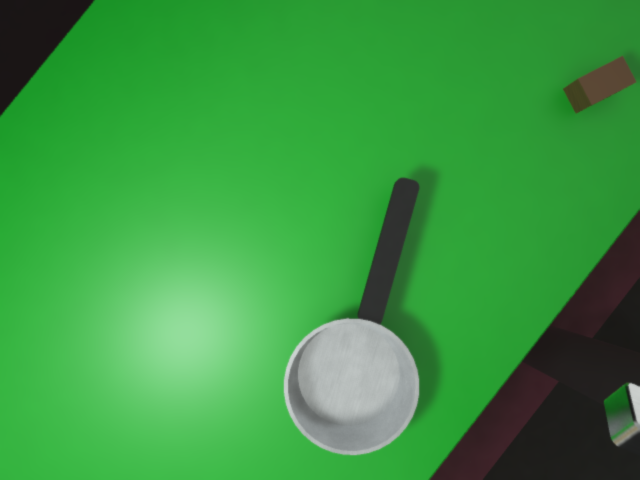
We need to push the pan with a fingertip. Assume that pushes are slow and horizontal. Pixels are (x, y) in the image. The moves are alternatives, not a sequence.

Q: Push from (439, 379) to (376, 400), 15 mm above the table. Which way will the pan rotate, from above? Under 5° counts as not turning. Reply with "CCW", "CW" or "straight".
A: CW

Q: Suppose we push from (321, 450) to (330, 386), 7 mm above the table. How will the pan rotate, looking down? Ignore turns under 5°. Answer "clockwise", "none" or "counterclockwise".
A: clockwise

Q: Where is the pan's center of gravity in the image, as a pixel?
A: (352, 367)

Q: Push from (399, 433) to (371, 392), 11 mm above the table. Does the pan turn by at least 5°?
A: No.

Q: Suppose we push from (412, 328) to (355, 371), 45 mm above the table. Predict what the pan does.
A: It slides along with almost no turn.

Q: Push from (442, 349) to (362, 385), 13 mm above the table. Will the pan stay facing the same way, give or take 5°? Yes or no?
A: No
